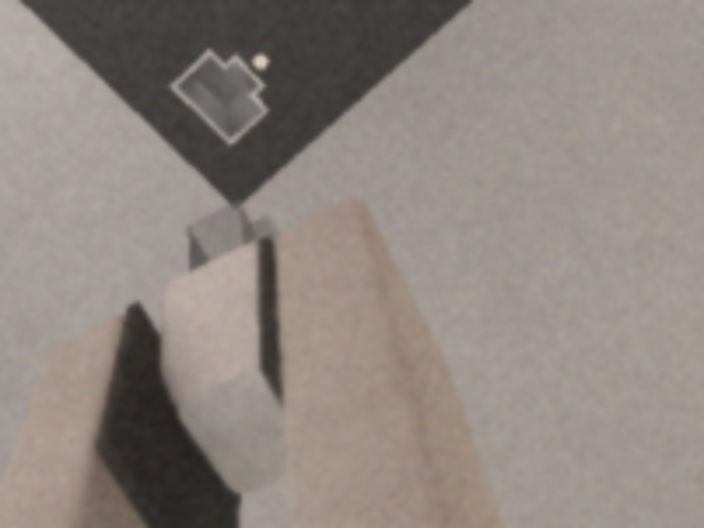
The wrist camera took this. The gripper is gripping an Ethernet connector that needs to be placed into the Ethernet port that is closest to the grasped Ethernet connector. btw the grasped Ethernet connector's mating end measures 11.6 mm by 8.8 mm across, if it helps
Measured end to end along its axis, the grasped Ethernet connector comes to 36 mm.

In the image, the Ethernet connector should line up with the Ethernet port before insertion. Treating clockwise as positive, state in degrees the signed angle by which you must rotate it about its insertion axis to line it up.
-15°

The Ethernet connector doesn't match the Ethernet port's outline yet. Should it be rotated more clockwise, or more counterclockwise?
It should be rotated more counterclockwise.

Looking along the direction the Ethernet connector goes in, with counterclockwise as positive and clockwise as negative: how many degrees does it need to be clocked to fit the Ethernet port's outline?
15°

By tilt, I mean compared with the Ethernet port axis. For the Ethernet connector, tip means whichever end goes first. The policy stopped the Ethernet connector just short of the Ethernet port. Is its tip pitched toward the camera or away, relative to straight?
Its tip is pitched toward the camera.
